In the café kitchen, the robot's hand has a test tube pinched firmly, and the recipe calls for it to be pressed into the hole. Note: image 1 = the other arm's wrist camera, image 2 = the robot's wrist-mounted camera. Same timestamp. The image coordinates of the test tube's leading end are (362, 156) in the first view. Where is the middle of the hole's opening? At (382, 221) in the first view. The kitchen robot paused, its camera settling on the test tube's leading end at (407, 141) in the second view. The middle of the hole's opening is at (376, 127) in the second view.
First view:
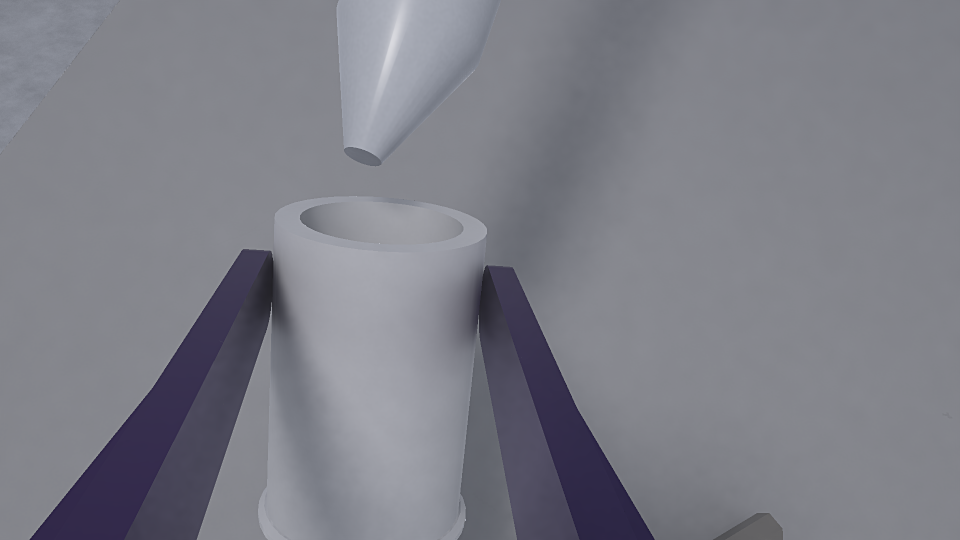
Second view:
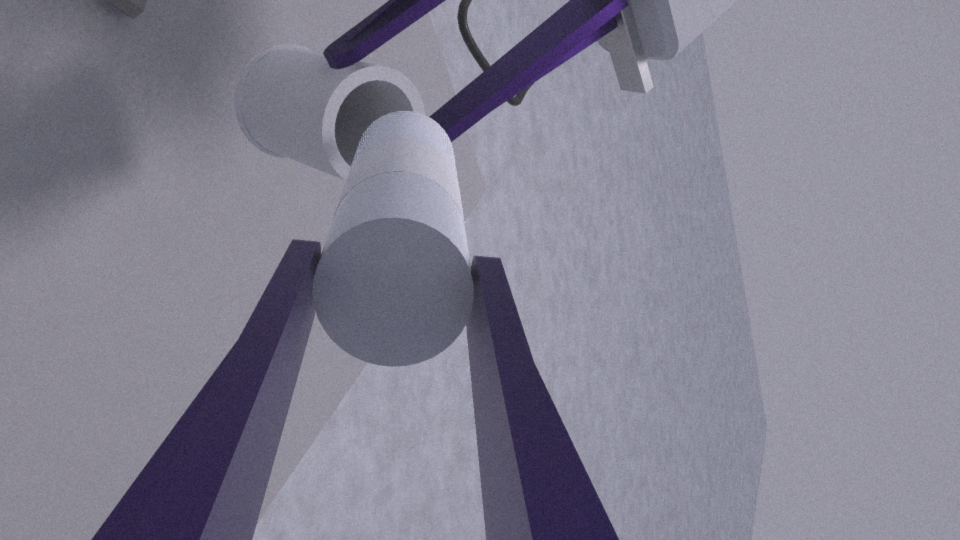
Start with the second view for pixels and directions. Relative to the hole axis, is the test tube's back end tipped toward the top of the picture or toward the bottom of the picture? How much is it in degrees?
12° down
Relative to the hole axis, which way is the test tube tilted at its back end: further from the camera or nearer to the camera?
nearer
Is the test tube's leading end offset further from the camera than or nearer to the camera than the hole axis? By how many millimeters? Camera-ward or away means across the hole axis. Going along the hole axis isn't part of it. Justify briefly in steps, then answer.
The second view: leading end at (407, 141), hole at (376, 127)
The first view: leading end at (362, 156), hole at (382, 221)
Let g be the gap along the axis, d the offset away from the second view's camera, and s the offset downward in the second view
s ≈ 1.2 mm
In the second view it looks 9.7 mm out along the axis: 0.55 g + 0.84 d = 9.7
In the first view it looks 10.3 mm out along the axis: 0.97 g - 0.17 d + 0.19 s = 10.3
Solving: g = 11.1 mm, d = 4.3 mm
=> 4.3 mm further
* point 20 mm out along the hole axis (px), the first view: (390, 103)
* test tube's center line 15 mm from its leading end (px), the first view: (392, 78)
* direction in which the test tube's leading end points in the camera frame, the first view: [-0.30, 0.92, -0.27]
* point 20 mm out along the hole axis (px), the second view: (414, 139)
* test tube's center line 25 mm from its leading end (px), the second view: (405, 161)
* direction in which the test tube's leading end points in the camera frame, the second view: [-0.06, -0.35, 0.94]
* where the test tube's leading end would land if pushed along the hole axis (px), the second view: (386, 135)
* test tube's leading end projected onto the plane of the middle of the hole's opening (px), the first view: (358, 222)
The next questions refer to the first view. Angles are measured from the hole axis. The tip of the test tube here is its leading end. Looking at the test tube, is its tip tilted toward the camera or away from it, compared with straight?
toward
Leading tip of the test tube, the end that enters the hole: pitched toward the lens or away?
Toward the lens
